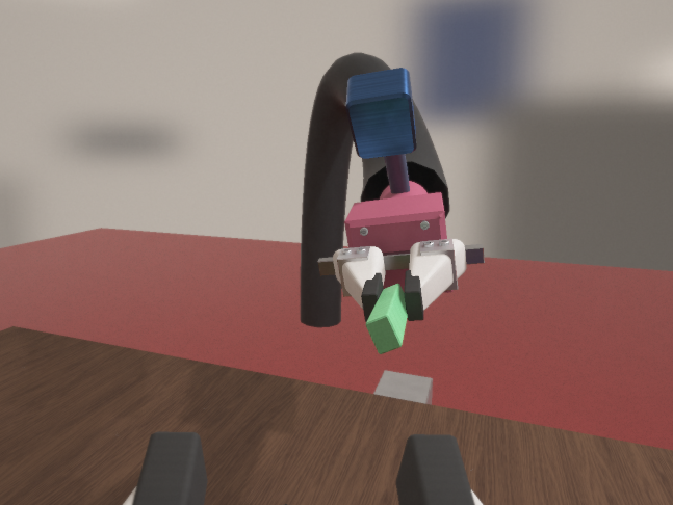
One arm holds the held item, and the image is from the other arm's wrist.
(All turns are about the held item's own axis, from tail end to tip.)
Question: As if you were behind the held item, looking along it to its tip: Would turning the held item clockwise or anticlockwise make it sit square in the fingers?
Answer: anticlockwise

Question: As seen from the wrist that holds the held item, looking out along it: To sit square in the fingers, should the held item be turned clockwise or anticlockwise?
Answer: anticlockwise

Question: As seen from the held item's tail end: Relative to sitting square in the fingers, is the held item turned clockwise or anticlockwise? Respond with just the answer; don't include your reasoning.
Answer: clockwise

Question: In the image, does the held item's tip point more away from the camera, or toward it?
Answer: toward
